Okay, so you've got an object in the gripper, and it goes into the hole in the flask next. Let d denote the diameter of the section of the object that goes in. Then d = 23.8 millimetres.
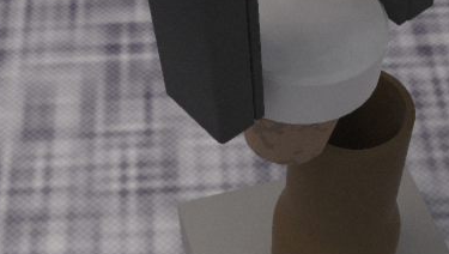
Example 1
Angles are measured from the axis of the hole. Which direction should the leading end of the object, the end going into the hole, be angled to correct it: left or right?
right

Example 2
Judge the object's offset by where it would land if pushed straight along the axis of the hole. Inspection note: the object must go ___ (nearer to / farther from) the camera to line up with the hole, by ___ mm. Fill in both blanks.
Farther from, 12.3 mm

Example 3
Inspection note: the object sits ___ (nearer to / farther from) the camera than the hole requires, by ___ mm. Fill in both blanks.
Nearer to, 12.3 mm

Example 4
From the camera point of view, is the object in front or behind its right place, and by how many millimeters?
In front, 12.3 mm

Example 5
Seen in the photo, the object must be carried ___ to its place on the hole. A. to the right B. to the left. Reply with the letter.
A
